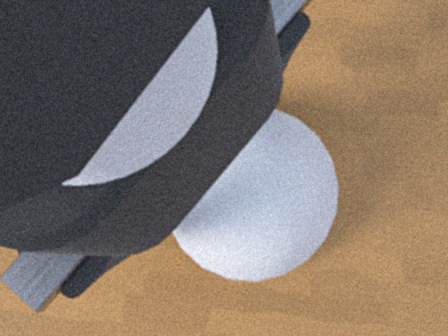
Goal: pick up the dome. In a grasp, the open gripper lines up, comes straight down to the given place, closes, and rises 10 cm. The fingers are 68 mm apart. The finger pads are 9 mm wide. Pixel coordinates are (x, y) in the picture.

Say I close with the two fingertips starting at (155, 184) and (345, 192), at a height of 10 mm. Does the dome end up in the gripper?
Yes.
